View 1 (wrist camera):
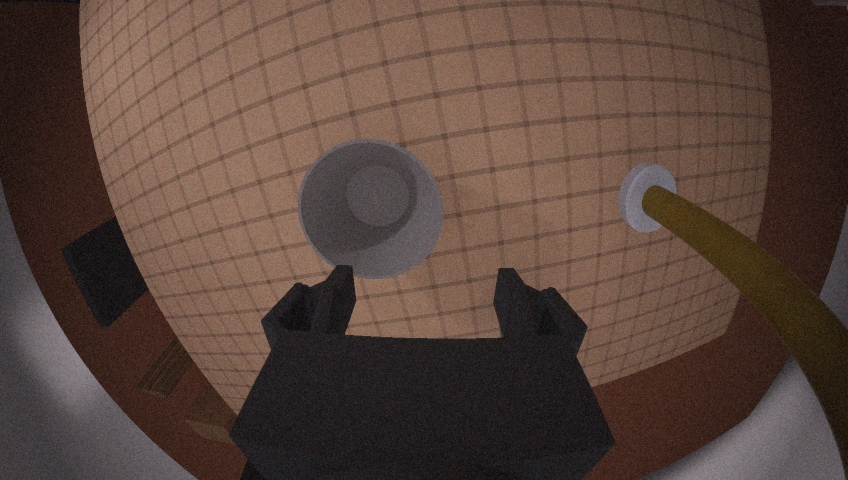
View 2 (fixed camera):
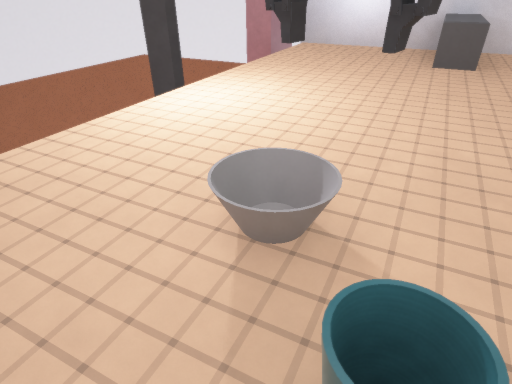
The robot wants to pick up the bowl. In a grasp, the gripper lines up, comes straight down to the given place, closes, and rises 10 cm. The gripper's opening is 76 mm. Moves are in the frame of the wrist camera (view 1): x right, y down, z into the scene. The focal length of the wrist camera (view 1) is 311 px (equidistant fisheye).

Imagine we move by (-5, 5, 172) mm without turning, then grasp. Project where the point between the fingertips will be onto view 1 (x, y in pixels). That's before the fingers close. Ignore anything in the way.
(419, 266)

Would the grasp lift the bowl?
No
